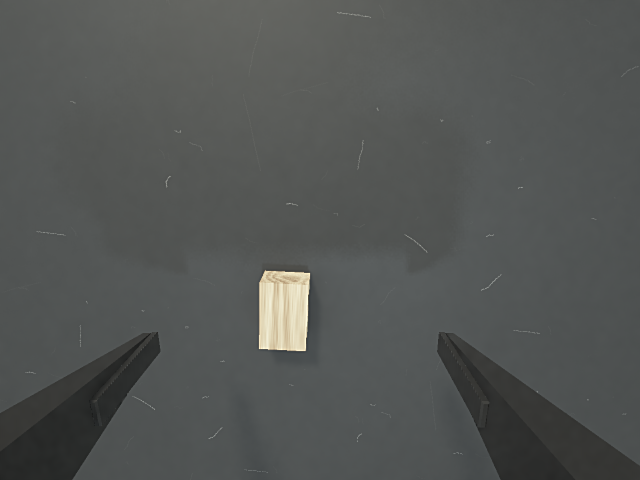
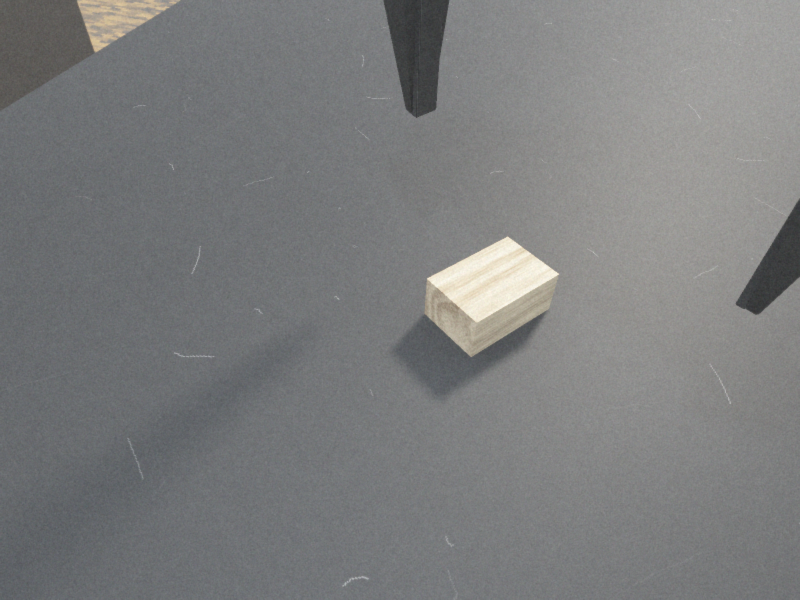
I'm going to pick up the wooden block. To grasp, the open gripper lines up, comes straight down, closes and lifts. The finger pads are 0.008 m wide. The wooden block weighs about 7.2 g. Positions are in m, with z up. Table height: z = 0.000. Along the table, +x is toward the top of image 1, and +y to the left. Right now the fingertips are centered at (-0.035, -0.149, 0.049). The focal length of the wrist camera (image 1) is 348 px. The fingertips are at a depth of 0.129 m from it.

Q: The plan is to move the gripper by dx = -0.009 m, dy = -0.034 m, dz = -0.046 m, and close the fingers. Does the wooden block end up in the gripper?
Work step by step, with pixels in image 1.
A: Open fingertips: (269, 307) and (475, 307)
Their height above the table: 0.003 m
Way in: a finger hits the wooden block at (261, 312).
Answer: No
